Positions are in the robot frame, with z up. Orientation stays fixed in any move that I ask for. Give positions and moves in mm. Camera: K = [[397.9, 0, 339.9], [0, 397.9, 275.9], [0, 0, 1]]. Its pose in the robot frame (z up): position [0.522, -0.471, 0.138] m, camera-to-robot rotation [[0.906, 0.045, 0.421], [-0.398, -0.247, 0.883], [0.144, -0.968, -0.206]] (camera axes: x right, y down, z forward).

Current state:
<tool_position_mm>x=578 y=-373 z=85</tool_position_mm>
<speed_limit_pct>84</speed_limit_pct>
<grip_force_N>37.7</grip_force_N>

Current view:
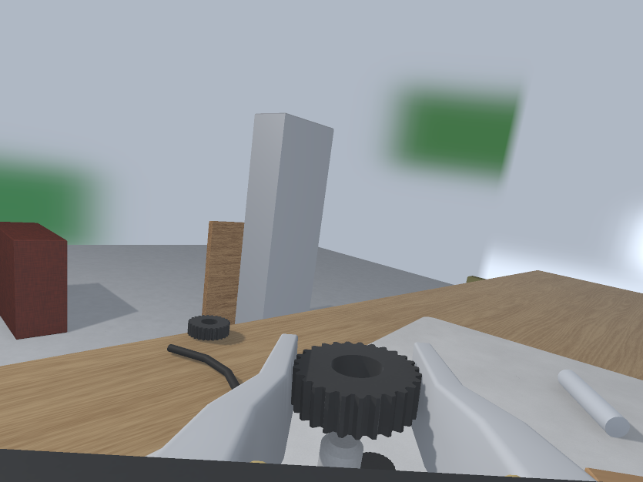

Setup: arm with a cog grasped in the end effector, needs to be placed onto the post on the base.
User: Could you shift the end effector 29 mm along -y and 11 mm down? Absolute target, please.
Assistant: x=578 y=-402 z=74
